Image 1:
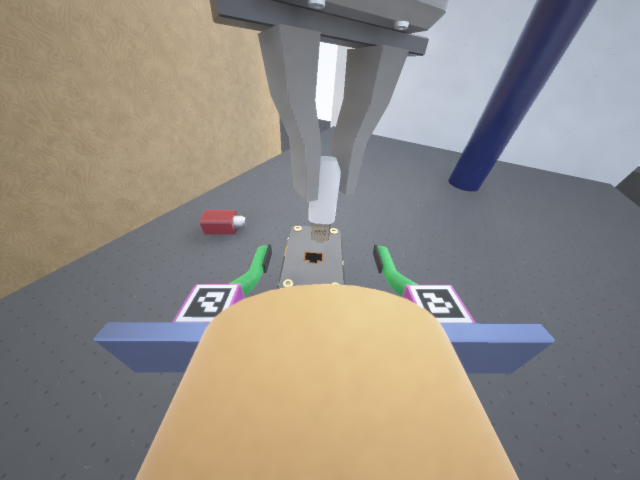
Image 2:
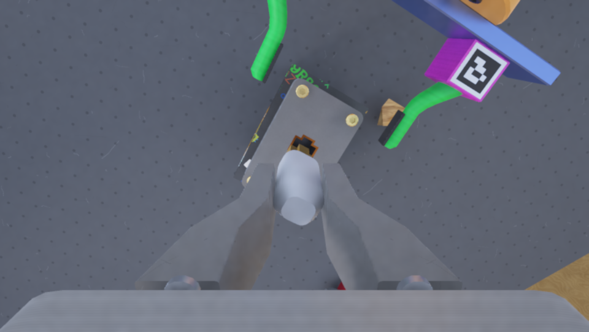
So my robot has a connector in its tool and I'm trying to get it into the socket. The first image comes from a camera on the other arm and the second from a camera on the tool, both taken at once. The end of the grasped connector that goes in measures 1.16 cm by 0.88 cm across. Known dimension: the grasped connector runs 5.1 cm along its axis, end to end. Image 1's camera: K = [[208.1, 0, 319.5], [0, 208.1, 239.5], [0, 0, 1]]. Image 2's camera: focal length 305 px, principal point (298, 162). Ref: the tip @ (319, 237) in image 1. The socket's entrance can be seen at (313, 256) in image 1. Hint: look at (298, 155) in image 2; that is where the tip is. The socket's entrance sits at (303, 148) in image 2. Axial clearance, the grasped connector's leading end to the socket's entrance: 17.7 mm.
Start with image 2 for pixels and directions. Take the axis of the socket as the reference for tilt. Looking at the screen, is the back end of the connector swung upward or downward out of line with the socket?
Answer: downward
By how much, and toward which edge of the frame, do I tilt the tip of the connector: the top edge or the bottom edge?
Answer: 5° toward the bottom edge
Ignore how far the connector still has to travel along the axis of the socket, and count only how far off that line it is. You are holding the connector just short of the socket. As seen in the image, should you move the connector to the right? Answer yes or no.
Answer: Yes
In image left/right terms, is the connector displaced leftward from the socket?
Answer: Yes
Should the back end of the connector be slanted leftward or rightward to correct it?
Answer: It should be slanted rightward.
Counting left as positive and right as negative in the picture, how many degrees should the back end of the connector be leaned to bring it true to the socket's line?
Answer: -3°
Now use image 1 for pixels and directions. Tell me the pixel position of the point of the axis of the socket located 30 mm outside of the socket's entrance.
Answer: (315, 223)
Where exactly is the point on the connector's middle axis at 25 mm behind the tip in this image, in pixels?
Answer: (322, 203)
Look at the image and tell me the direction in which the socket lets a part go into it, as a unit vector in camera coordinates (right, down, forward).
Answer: [-0.07, 0.73, 0.68]
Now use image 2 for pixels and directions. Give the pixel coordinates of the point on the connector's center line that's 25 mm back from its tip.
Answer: (298, 177)
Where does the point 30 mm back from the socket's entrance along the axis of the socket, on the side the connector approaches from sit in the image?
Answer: (307, 165)
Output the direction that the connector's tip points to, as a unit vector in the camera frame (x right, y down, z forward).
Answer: [0.00, -0.36, 0.93]
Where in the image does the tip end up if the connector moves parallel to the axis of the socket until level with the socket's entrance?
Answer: (296, 147)
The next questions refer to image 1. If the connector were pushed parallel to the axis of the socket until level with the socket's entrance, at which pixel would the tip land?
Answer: (318, 256)
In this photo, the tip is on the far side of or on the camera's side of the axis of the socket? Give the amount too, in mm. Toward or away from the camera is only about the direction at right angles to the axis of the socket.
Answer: 0.9 mm to the far side
